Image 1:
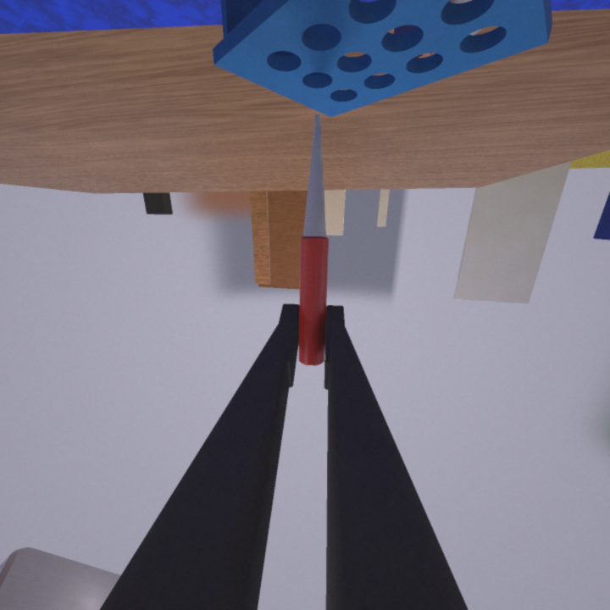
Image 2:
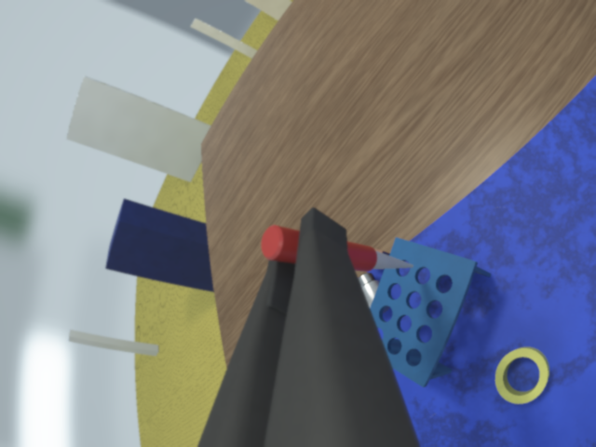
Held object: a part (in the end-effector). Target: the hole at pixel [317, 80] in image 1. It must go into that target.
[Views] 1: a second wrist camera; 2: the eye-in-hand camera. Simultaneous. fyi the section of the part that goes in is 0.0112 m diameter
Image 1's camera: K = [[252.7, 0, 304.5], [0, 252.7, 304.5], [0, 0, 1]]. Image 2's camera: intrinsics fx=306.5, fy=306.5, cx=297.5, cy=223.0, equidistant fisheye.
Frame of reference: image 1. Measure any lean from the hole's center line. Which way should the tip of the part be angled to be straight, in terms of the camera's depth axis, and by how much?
Toward the camera, 6°

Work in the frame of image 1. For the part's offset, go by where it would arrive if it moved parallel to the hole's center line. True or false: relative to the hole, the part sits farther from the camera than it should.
True

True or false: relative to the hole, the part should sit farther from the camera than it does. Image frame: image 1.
False

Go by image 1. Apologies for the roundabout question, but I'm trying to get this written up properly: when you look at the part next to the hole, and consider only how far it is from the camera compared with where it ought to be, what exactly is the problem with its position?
It's too far from the camera
